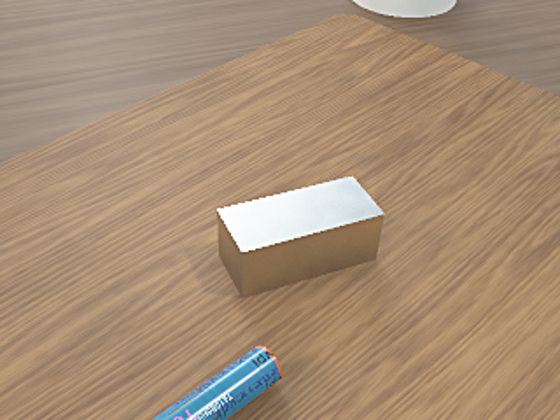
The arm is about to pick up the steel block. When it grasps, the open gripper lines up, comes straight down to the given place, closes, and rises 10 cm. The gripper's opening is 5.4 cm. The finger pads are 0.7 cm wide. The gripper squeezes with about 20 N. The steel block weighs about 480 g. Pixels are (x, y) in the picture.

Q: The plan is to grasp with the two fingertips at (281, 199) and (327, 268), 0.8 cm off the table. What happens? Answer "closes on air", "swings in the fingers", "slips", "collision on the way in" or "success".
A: success
